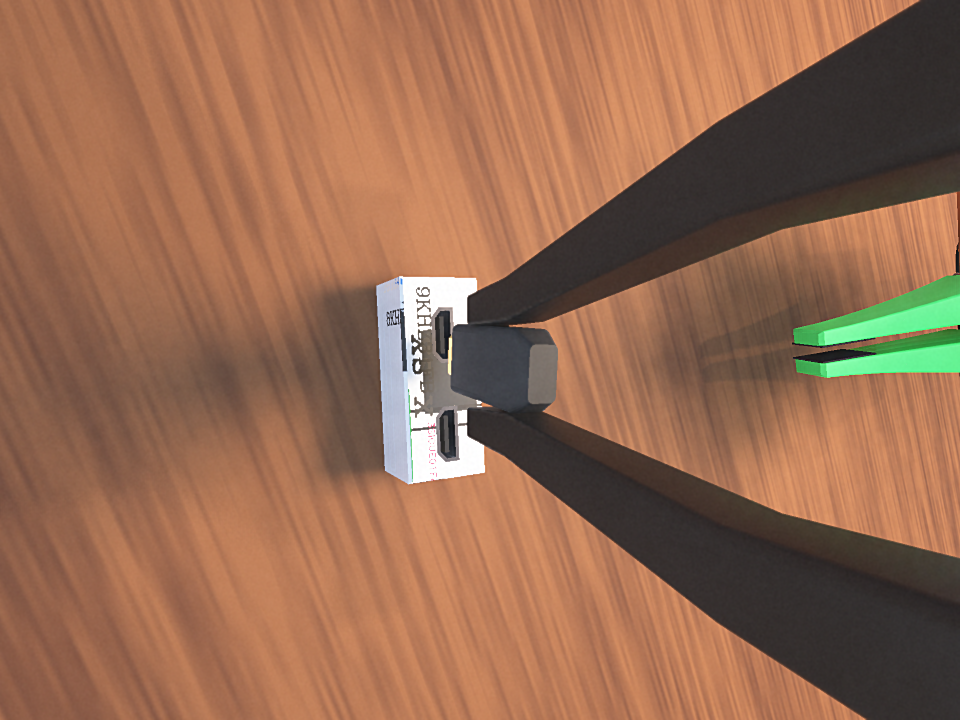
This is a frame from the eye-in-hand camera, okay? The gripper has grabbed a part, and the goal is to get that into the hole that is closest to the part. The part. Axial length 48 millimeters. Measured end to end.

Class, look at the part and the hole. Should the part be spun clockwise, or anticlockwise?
anticlockwise
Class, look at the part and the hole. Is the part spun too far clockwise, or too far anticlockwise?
clockwise
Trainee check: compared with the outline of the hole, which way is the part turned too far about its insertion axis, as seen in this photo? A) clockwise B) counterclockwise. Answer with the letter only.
A
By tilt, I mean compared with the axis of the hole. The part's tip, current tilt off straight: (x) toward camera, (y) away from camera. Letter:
y
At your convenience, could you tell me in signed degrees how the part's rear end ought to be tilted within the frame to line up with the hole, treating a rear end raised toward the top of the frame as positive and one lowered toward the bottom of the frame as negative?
+5°
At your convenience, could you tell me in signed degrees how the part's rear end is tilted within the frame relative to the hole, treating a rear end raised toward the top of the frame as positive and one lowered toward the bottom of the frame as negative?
-5°
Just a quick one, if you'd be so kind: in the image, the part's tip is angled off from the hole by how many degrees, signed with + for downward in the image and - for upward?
-5°
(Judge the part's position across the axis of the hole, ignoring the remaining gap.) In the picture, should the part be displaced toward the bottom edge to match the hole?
No
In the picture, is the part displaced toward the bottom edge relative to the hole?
Yes
